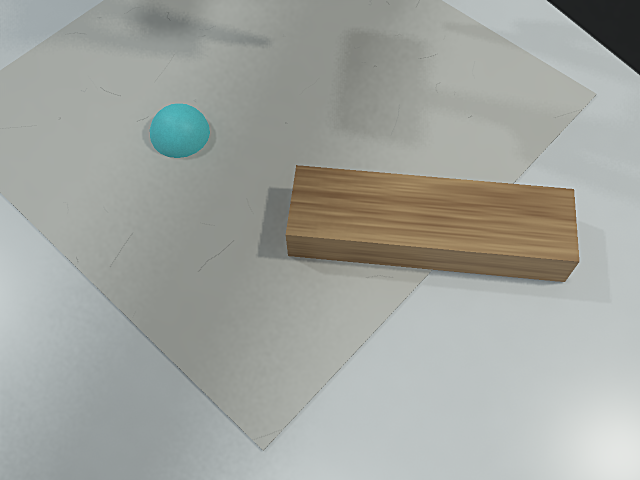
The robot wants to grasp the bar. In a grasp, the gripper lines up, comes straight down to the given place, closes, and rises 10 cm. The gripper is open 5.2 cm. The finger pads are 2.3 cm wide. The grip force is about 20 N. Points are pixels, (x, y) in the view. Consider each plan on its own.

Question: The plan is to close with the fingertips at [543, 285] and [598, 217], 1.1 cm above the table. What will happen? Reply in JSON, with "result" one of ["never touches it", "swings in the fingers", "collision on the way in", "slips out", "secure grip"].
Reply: {"result": "slips out"}

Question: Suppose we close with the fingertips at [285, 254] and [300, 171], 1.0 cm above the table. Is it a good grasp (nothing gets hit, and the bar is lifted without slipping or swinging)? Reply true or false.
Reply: true

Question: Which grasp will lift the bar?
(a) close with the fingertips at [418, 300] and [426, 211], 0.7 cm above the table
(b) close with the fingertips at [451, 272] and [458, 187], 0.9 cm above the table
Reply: (b)
